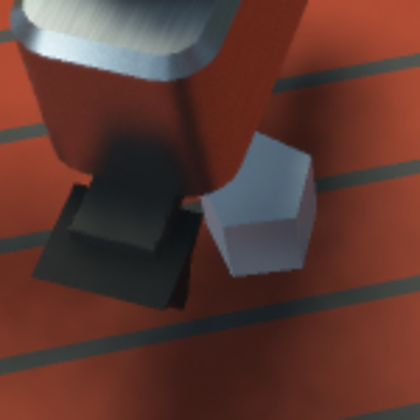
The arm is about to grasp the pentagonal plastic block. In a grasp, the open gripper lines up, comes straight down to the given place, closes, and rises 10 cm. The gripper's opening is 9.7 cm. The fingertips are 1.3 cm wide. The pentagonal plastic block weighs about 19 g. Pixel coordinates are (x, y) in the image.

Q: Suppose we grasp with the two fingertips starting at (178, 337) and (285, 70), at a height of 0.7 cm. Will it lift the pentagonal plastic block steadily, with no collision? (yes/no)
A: yes
